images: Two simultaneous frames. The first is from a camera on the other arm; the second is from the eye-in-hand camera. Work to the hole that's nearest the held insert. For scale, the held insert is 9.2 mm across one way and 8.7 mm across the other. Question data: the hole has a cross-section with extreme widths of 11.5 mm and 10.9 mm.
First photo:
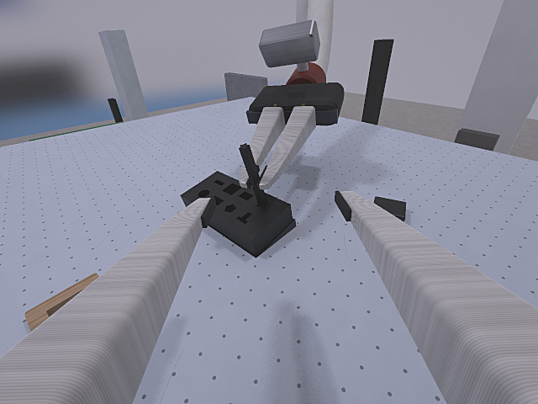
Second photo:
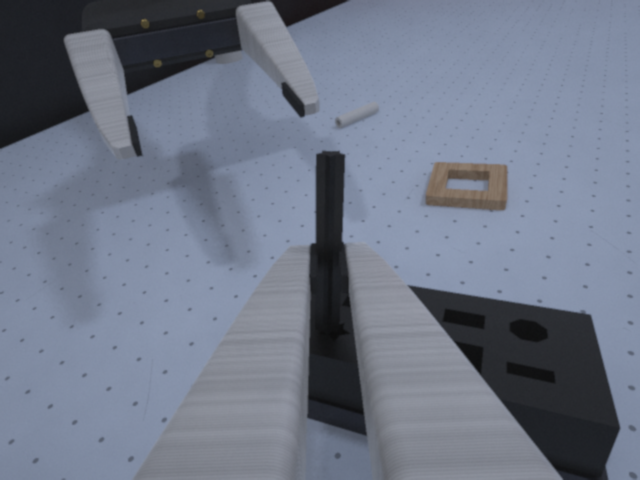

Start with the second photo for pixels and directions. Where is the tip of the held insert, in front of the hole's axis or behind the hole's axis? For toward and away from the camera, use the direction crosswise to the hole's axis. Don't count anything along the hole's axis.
behind
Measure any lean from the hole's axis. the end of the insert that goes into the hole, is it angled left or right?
left
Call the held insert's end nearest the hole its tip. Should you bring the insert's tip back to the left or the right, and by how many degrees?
The right, 3.5°
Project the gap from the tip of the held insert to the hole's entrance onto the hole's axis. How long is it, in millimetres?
0.5 mm
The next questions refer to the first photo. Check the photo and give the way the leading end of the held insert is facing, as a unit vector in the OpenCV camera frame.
[0.23, 0.73, 0.64]
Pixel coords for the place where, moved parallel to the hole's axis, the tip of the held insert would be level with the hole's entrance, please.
(263,204)
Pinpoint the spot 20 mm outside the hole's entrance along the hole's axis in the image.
(257,187)
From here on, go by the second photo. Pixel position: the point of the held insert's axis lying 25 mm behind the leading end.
(328,269)
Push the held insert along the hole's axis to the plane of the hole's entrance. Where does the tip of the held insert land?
(327,328)
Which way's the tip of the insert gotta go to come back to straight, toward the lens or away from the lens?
Away
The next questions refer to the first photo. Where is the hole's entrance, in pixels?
(261,203)
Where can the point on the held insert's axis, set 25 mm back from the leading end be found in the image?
(256,184)
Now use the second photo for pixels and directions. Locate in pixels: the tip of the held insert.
(327,327)
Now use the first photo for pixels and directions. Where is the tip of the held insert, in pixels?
(263,204)
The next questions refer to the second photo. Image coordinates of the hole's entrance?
(334,330)
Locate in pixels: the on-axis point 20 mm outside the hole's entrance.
(332,285)
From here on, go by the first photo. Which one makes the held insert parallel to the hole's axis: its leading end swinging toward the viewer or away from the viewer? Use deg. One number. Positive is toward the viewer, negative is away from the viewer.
0.6
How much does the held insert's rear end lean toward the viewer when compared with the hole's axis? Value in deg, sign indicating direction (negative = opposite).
0.6
